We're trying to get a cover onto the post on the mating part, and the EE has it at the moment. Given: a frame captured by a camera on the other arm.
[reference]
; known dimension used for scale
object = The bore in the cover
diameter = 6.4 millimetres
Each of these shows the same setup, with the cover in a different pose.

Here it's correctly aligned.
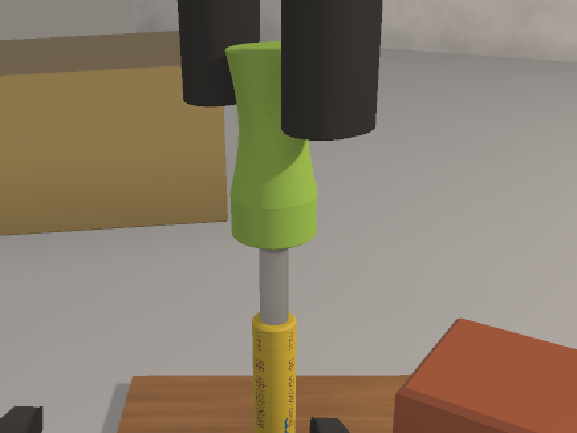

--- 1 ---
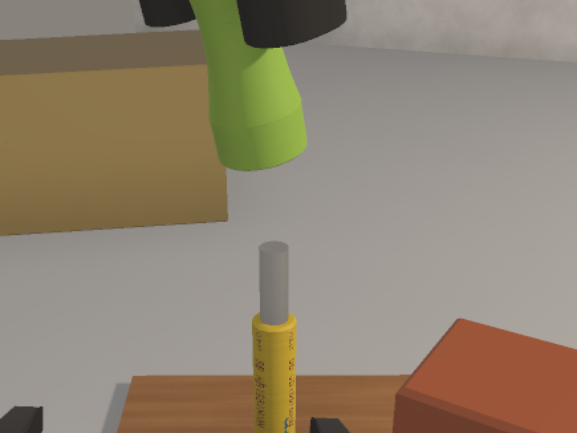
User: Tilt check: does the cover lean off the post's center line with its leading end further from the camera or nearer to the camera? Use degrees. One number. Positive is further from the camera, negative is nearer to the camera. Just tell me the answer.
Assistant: 8.2
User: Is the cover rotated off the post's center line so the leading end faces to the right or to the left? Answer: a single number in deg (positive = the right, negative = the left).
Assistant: 9.5
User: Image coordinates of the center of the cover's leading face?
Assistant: (262, 150)

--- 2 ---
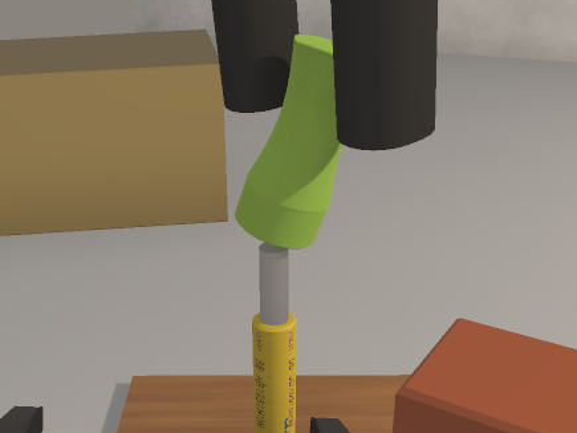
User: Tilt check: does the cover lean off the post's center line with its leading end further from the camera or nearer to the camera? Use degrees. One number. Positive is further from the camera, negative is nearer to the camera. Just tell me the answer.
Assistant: 3.9
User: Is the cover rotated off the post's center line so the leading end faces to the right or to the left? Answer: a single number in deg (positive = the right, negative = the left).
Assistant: -19.0
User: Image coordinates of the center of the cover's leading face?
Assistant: (274, 226)

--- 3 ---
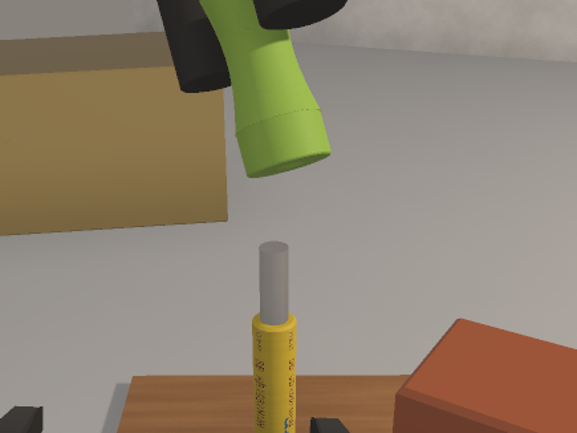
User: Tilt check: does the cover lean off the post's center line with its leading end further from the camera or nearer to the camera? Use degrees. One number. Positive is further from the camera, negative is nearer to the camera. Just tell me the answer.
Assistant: -24.5
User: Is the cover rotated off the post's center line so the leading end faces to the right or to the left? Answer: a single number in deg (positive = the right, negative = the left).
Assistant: 14.9
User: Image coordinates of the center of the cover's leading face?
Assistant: (289, 166)
